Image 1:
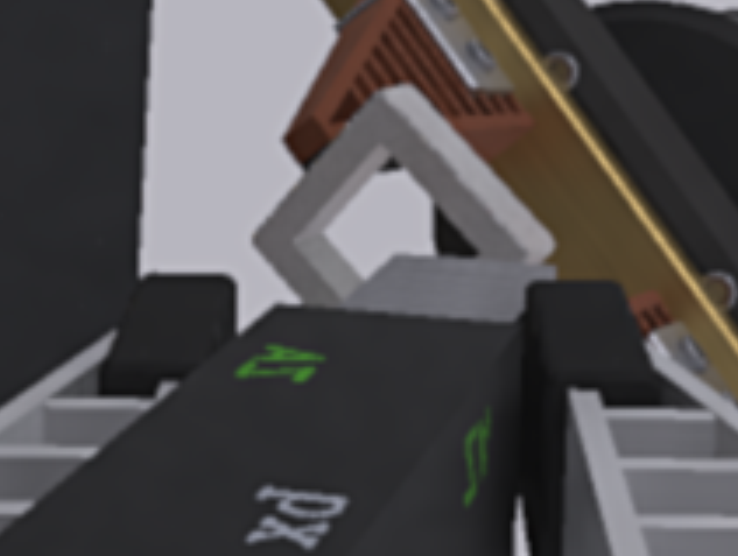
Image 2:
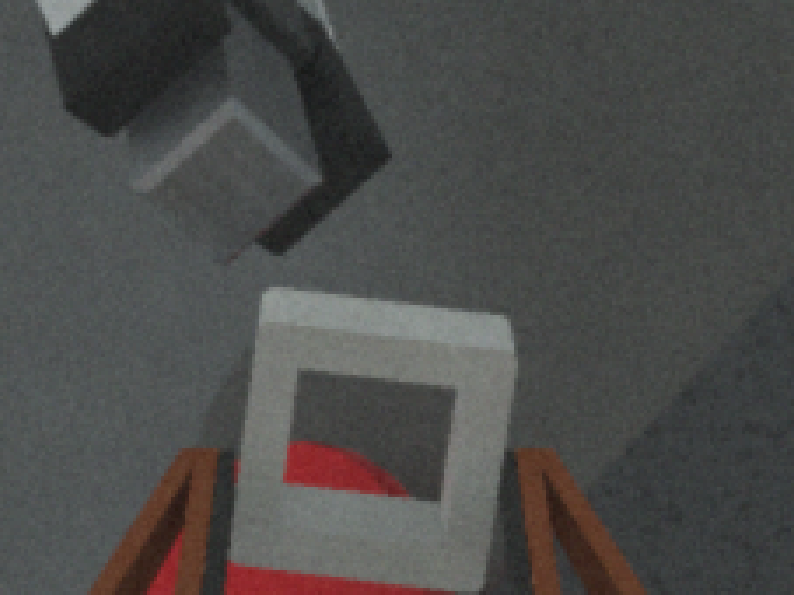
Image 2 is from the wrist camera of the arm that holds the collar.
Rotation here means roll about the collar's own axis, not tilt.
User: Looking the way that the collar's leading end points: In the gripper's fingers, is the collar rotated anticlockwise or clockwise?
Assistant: clockwise
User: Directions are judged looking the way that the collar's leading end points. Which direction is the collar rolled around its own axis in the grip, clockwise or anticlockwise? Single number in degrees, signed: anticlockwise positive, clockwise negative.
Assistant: -8
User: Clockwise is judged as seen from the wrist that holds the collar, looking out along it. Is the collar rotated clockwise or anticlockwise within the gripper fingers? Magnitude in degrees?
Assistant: clockwise, 8 deg
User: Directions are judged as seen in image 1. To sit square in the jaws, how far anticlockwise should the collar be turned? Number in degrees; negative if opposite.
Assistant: -8
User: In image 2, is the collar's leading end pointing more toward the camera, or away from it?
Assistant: away
